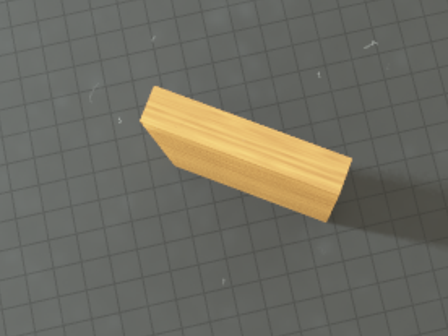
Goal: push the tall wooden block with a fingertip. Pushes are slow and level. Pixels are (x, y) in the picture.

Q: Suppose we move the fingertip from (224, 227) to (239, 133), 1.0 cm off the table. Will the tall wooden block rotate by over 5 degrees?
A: Yes
